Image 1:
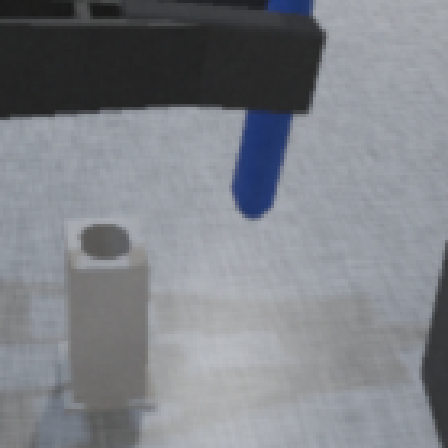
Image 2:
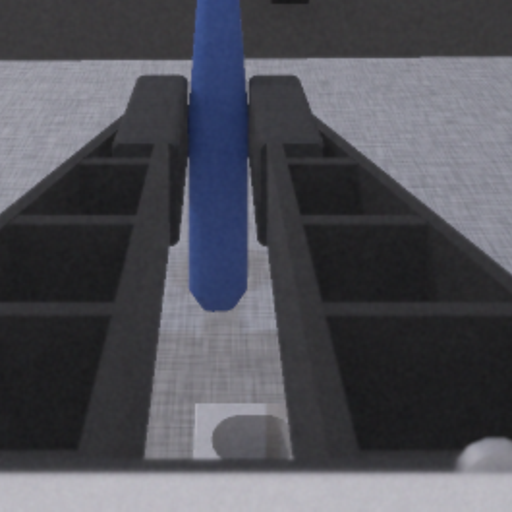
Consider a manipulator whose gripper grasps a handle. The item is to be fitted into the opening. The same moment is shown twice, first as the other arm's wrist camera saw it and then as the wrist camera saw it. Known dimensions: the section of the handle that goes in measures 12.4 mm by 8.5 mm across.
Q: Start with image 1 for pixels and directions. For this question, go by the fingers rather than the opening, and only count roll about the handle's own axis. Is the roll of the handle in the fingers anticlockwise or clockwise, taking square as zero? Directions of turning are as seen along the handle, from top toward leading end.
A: Anticlockwise

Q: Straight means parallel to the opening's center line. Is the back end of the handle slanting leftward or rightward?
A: It slants rightward.

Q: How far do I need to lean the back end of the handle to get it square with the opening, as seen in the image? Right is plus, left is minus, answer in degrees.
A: -7°

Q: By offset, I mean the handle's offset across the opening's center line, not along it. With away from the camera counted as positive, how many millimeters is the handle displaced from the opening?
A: 12.1 mm

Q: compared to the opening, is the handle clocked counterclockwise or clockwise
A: counterclockwise

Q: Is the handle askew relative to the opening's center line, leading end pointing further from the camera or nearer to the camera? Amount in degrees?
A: 1 degree nearer
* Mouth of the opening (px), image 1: (104, 241)
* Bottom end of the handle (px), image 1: (248, 211)
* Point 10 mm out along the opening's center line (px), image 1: (104, 200)
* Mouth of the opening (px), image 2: (253, 439)
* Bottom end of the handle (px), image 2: (218, 304)
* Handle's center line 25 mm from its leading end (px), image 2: (218, 191)
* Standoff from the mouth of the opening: 0.0016 m
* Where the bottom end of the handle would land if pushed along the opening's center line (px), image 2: (218, 311)
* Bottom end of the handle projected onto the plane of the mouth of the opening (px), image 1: (248, 217)

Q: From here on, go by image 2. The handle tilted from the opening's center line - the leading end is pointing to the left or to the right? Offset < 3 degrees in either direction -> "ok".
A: ok

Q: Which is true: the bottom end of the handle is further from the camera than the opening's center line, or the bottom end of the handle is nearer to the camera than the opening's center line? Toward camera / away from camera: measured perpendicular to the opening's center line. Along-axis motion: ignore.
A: Further

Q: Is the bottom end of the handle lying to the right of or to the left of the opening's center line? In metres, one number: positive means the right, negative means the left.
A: -0.0066

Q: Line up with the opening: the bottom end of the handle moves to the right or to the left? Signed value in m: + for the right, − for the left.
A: 0.0066
